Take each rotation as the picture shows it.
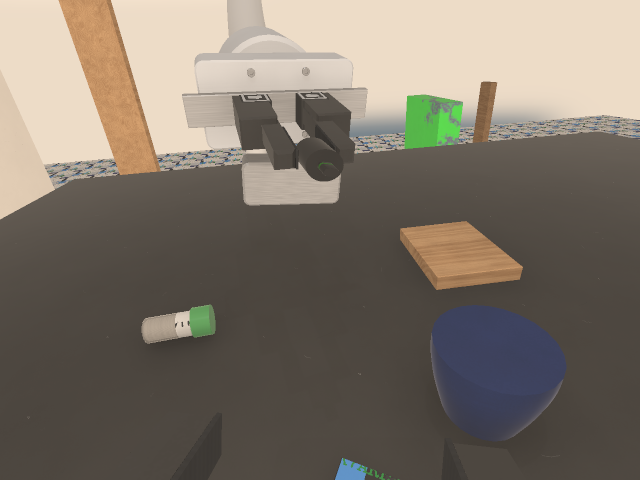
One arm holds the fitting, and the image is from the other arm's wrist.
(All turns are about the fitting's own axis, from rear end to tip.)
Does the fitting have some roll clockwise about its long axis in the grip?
Yes
